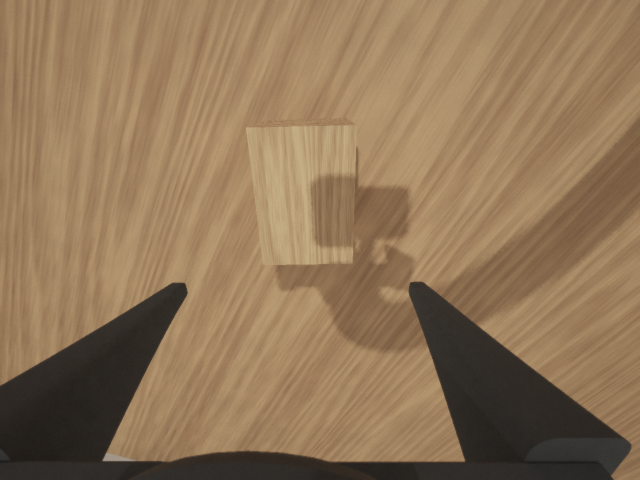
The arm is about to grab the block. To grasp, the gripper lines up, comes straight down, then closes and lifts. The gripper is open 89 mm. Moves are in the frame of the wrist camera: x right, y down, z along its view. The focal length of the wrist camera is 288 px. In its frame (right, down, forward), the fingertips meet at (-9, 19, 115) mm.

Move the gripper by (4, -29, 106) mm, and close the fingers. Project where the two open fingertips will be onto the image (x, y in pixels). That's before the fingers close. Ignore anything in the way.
(255, 227) and (371, 227)

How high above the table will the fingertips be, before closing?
44 mm

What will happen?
It's held firmly, and lifts cleanly.

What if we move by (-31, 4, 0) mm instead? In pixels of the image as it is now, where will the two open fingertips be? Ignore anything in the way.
(109, 297) and (330, 296)

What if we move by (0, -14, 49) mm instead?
(226, 249) and (382, 249)
